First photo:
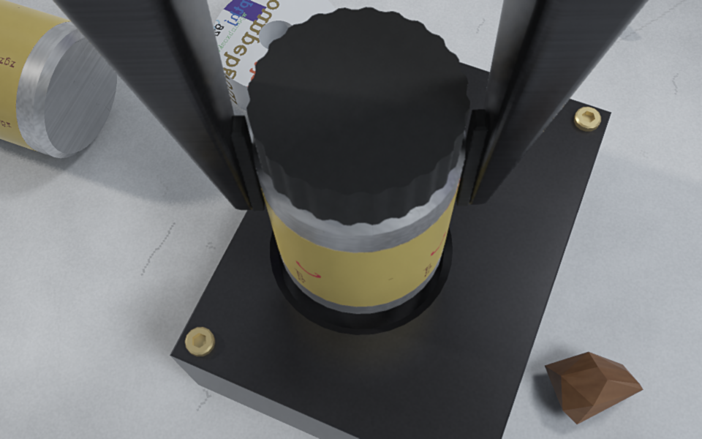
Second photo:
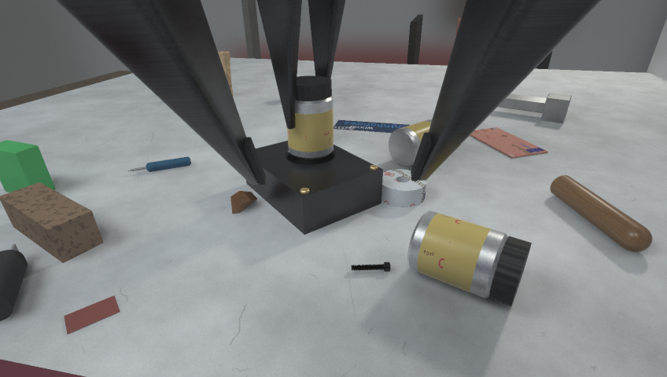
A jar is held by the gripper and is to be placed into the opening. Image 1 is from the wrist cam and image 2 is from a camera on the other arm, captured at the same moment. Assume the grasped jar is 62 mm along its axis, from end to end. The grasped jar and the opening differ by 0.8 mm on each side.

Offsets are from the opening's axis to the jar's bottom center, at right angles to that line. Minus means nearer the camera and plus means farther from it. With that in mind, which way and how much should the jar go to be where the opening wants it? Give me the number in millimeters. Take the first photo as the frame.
-0.7 mm

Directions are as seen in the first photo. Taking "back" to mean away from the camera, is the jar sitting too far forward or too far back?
too far back

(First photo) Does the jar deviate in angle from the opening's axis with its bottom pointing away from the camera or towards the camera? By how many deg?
0°

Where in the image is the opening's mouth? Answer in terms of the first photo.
[360, 245]

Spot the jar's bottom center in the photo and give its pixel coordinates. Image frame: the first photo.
[361, 237]

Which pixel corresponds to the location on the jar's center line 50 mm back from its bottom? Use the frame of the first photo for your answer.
[358, 131]

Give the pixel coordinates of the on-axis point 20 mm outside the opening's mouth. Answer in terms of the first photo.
[360, 211]

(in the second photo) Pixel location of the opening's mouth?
[310, 154]

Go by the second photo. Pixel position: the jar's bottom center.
[311, 150]

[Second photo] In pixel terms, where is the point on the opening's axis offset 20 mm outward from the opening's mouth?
[309, 133]

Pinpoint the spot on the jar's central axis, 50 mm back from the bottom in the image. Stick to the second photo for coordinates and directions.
[308, 94]

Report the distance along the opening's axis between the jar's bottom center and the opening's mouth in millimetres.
3.4 mm

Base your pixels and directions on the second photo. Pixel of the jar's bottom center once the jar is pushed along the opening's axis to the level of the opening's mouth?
[311, 154]

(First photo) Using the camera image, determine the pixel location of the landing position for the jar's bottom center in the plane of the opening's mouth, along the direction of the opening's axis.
[361, 243]

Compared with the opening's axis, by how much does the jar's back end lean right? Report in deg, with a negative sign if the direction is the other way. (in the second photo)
0
